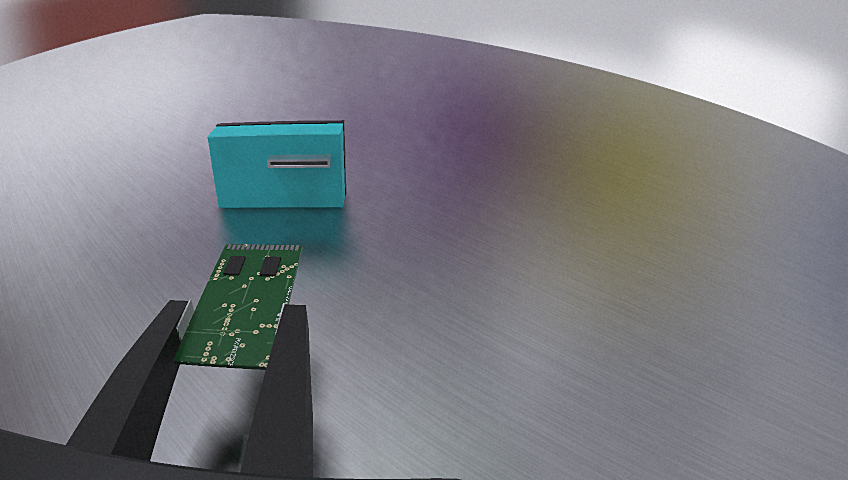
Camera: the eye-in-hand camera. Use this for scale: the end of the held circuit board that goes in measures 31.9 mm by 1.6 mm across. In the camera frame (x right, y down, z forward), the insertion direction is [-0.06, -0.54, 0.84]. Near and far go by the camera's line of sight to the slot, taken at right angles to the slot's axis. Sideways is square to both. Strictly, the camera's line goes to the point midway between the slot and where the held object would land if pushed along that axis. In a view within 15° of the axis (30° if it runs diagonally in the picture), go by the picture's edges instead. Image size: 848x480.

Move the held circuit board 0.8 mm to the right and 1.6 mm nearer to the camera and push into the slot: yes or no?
No. That move goes the wrong way. Shift the held circuit board 0.8 mm to the right and 1.6 mm further from the camera. Then push it straight in.
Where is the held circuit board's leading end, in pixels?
[263, 245]
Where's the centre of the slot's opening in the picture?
[298, 163]
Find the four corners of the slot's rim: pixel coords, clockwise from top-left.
[270, 162], [327, 161], [327, 165], [270, 165]
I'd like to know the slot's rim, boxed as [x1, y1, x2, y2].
[270, 161, 327, 165]
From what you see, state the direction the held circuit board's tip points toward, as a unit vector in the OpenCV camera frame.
[-0.06, -0.54, 0.84]
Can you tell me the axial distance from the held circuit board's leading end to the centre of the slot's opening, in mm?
85.1
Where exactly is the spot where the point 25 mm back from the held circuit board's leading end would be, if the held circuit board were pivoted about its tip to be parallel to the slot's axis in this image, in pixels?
[249, 284]
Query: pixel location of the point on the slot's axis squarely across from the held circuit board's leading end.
[264, 249]
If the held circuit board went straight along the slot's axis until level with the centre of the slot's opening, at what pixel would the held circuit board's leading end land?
[298, 160]
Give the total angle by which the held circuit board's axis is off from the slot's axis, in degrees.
0
